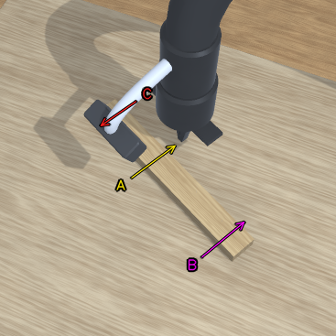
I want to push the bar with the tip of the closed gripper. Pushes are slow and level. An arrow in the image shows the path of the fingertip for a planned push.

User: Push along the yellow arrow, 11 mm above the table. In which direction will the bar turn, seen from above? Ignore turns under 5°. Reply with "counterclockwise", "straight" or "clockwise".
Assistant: clockwise
